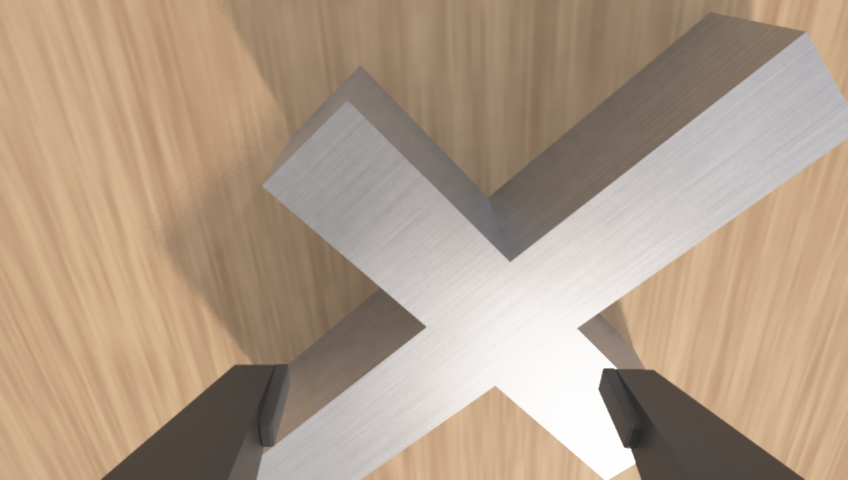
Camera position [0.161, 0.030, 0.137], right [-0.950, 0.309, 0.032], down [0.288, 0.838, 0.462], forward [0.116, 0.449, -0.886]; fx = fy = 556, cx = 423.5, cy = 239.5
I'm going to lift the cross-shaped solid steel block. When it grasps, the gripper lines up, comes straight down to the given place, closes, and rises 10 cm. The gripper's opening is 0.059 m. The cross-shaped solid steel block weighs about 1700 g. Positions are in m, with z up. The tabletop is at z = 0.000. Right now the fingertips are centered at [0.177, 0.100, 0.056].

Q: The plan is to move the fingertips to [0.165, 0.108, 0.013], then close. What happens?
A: It's held firmly, and lifts cleanly.

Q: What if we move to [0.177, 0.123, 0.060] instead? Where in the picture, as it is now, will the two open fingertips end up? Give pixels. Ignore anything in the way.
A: [333, 473] and [625, 474]

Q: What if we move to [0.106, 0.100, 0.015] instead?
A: [596, 180] and [835, 187]
